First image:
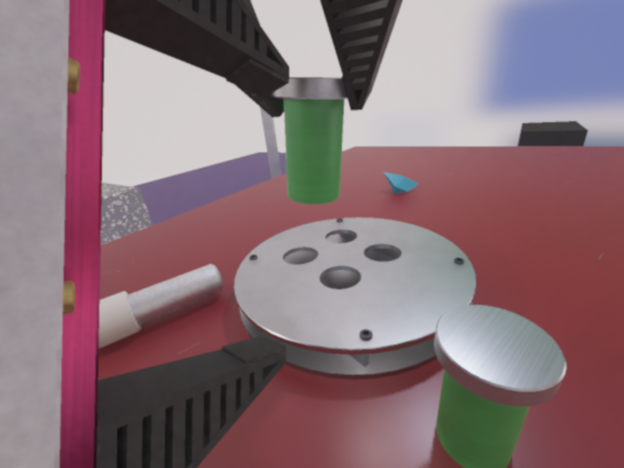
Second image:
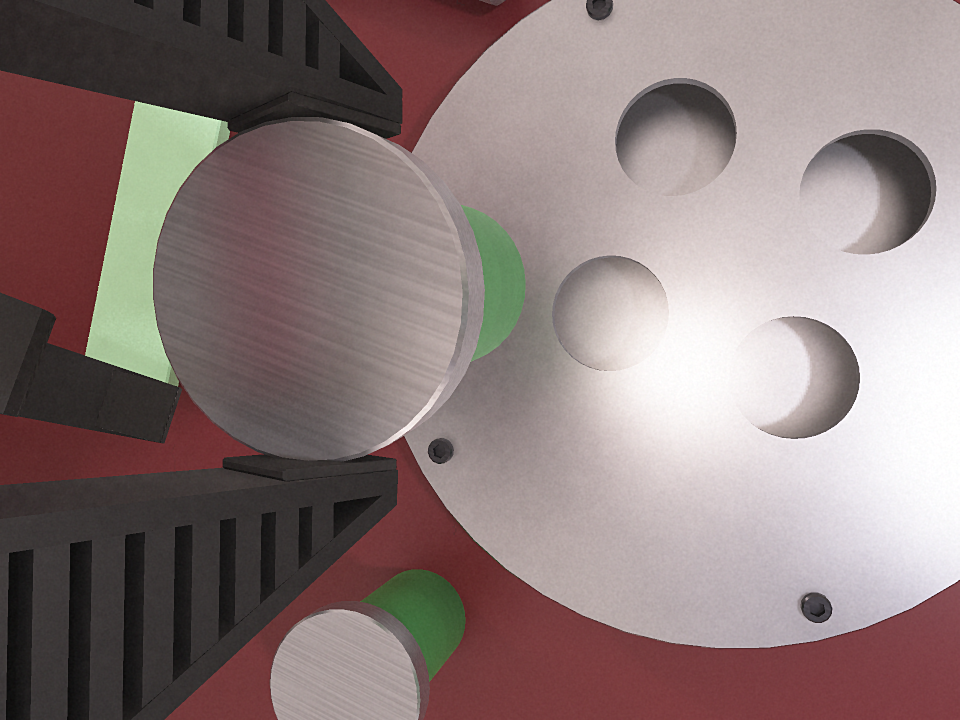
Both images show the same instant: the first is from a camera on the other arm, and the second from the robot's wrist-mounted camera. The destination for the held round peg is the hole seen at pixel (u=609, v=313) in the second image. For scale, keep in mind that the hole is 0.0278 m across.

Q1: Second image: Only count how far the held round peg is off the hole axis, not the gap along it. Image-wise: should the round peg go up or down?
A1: Down

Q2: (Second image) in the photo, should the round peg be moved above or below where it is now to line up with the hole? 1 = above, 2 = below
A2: 2

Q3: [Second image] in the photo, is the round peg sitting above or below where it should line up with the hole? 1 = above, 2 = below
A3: 1

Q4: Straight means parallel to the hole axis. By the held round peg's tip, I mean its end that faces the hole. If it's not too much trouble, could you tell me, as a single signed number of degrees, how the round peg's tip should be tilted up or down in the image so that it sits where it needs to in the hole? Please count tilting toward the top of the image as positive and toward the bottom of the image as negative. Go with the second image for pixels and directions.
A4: -7°

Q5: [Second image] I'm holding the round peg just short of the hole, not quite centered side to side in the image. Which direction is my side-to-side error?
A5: Leftward.

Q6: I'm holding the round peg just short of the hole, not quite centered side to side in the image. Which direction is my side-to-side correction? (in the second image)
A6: Rightward.

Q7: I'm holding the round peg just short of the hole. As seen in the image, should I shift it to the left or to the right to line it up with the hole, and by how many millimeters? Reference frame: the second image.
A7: To the right, 21.2 mm
